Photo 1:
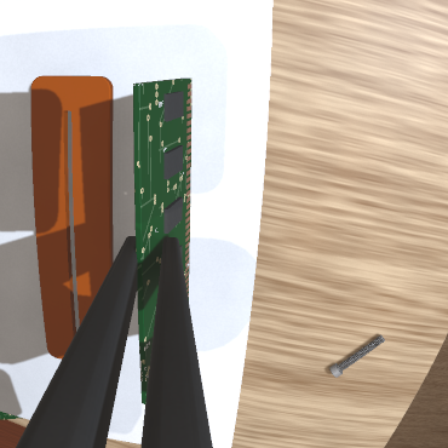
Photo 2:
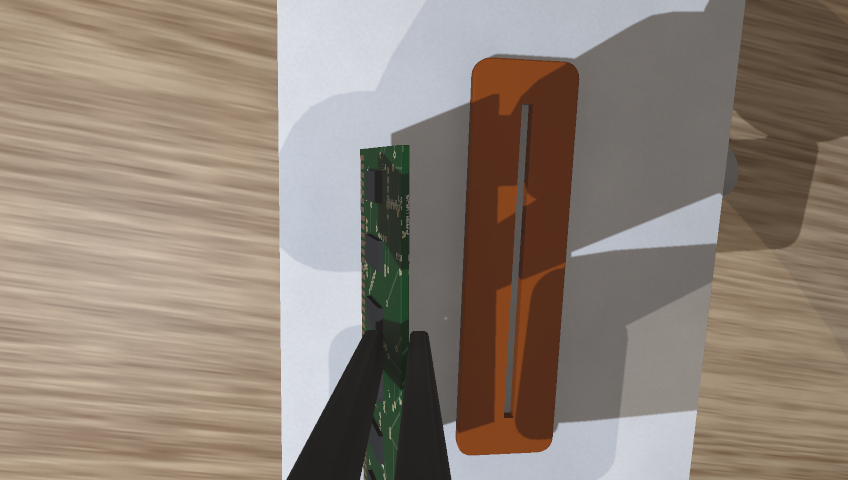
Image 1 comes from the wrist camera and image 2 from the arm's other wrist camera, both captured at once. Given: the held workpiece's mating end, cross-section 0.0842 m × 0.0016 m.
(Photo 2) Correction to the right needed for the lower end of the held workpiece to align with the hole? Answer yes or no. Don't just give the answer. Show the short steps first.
Leading end at (364, 322), hole at (517, 268)
Gap along the axis ≈ 7.5 mm
Pushed straight in, it lands at (364, 313)
Its miss has a component of 153.3 px to the left
Scale that way ≈ 3.75 px/mm
Offset = 153.3 / 3.75 = 40.9 mm
Answer: yes
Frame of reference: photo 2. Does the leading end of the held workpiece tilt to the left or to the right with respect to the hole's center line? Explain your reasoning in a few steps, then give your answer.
Leading end at (364, 322)
30 mm back along its center line: (398, 367)
If it were straight, that would be at (368, 373)
The difference has a component of 30.2 px to the right
At about 5.23 px/mm, that's 30.2 / 5.23 = 5.8 mm
Its rear end leans asin(5.8 / 30) = 11° that way, so its leading end points to the left
Answer: left
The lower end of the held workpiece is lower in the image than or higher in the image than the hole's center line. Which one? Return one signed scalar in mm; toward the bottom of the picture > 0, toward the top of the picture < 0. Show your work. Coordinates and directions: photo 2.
Leading end at (364, 322), hole at (517, 268)
Gap along the axis ≈ 7.5 mm
Pushed straight in, it lands at (364, 313)
Its miss has a component of 39.9 px toward the bottom of the picture
Scale that way ≈ 3.69 px/mm
Offset = 39.9 / 3.69 = 10.8 mm
Answer: 10.8
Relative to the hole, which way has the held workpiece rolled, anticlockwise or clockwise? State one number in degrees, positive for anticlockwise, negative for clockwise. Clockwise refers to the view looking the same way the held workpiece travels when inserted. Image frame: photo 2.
1
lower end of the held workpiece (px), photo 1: (187, 222)
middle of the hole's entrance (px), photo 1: (70, 237)
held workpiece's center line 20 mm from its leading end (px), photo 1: (162, 248)
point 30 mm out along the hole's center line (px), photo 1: (31, 274)
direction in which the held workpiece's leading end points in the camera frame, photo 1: [0.35, -0.20, 0.92]
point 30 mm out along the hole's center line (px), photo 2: (561, 299)
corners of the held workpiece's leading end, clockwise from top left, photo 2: (360, 157), (366, 157), (369, 474), (363, 475)
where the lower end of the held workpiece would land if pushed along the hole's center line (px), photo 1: (191, 214)
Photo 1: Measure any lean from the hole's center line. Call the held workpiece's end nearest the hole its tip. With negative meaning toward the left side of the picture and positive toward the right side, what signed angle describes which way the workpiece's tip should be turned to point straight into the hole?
-11°
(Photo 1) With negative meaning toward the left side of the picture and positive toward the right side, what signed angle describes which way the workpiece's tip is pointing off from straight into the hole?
+11°
